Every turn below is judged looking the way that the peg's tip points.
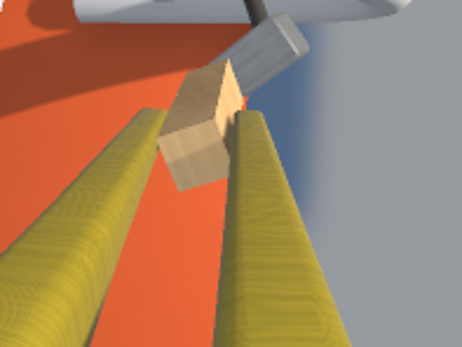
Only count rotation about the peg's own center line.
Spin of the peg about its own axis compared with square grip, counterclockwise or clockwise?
counterclockwise
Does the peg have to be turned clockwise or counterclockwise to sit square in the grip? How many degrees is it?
clockwise, 21°
